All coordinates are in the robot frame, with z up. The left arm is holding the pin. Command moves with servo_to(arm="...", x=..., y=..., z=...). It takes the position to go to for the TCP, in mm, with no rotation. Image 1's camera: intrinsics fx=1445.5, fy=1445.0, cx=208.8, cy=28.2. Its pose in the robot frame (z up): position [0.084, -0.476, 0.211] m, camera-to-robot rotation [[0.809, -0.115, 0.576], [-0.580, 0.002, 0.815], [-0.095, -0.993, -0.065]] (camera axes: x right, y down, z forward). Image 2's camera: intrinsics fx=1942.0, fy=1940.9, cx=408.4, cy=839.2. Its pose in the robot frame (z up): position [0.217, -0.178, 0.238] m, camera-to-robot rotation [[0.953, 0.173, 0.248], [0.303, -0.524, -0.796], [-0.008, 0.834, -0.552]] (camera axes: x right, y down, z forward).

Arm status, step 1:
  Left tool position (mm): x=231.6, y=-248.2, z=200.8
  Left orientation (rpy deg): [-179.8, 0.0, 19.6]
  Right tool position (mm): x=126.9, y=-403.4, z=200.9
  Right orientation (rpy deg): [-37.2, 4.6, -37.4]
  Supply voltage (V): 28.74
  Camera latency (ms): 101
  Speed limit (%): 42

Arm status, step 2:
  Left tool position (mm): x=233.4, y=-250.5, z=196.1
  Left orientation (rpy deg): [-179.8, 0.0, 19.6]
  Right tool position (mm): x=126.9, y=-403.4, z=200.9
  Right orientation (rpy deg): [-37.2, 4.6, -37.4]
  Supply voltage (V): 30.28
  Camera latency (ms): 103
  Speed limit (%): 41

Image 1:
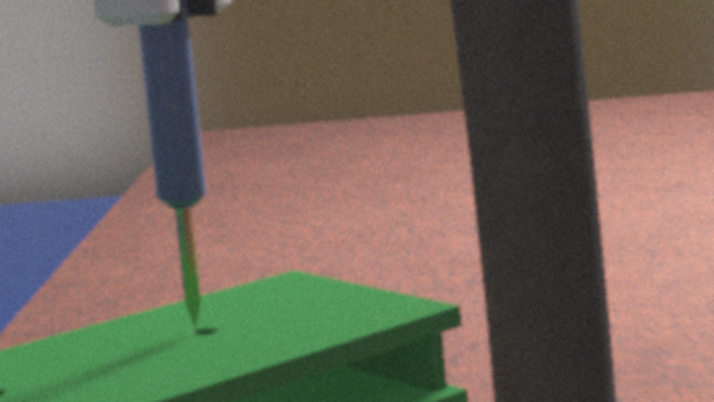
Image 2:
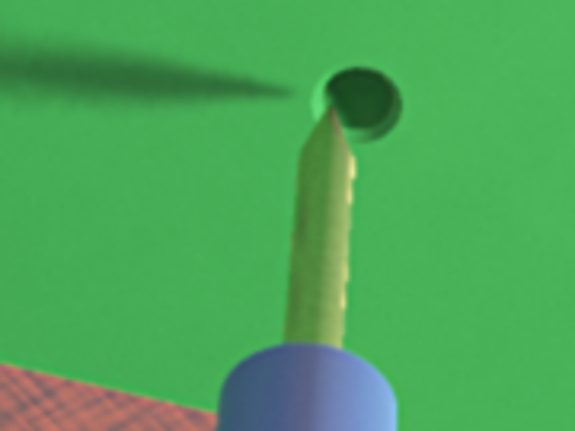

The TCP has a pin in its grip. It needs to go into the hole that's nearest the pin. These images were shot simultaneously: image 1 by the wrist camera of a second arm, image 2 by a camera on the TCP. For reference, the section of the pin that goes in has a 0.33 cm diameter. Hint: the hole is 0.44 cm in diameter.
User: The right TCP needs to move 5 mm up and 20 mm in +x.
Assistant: servo_to(arm="right", x=146.9, y=-403.4, z=205.9)
